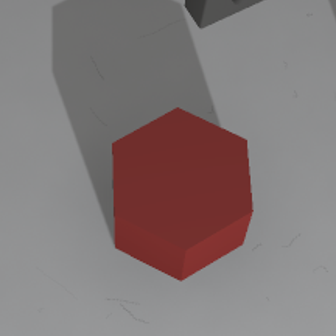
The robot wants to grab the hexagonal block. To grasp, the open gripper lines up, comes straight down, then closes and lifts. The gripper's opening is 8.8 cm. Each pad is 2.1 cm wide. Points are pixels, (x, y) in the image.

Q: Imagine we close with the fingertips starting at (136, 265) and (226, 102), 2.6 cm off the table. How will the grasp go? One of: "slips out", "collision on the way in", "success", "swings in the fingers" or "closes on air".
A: success
